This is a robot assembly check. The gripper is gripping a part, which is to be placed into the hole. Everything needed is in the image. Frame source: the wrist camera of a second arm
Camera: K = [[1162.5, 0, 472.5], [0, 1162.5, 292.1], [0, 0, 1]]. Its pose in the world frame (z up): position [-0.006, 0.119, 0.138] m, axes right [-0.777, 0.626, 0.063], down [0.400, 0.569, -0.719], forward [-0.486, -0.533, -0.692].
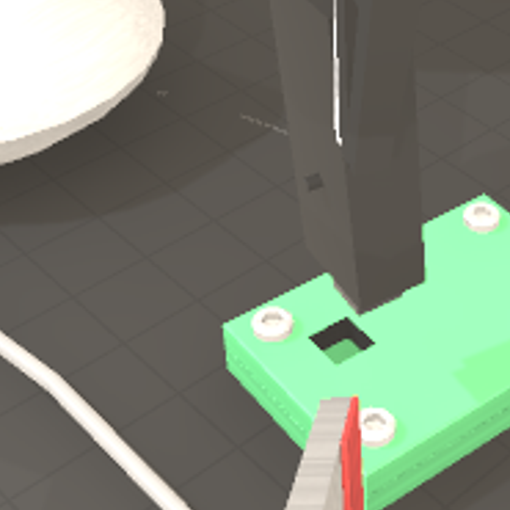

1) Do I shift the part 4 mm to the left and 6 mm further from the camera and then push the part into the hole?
No. Swing the part's back end 4° to the right, pivoting on its leading end. Turn it 7° anticlockwise, as seen from its back end. Then make that move, and slide it straight in.

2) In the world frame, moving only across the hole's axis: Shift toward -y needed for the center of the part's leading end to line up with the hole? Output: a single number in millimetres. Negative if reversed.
7

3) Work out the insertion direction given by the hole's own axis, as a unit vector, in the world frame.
[0.00, 0.00, -1.00]

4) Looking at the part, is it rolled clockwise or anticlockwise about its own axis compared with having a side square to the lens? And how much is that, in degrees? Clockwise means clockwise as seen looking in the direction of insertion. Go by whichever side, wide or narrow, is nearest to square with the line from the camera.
anticlockwise, 26°

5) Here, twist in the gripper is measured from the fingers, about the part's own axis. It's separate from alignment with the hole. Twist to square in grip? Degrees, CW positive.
+13°

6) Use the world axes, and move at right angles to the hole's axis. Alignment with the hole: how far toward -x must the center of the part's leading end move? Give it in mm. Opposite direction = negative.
0

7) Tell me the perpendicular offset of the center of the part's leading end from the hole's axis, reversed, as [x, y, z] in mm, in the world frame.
[-0.4, -7.3, 0.0]

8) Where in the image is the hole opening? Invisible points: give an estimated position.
[341, 340]

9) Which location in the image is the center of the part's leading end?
[367, 293]

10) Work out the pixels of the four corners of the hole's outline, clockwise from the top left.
[307, 337], [347, 316], [376, 343], [336, 365]

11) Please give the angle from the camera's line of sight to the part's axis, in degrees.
47°

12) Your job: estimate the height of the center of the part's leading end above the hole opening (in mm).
16 mm

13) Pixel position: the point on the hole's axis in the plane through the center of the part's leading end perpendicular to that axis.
[340, 262]

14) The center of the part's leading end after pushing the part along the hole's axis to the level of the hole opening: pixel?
[367, 370]
